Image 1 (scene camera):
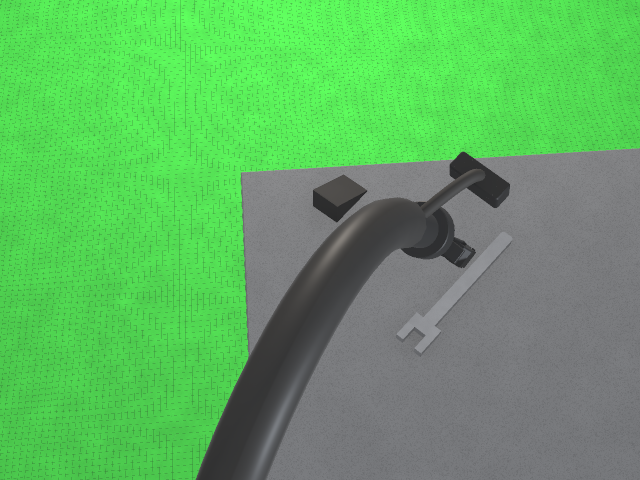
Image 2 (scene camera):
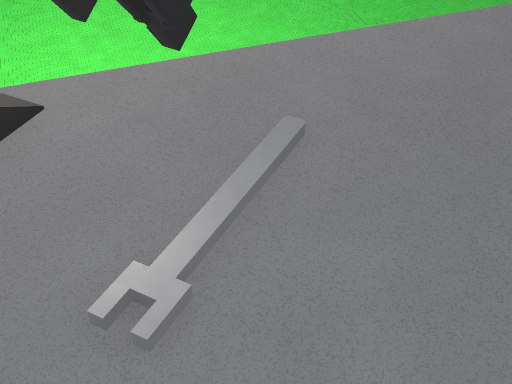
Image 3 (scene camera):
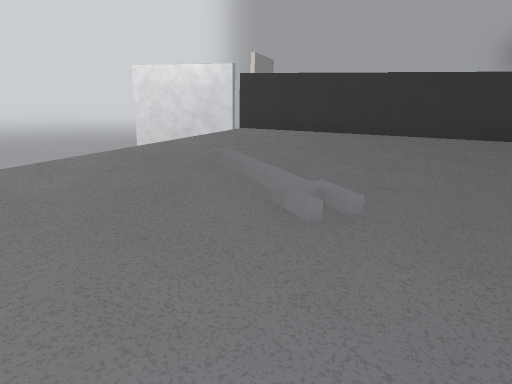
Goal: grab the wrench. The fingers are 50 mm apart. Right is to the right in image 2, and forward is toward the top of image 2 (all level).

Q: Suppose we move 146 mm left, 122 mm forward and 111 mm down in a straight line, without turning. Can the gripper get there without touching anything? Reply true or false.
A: true
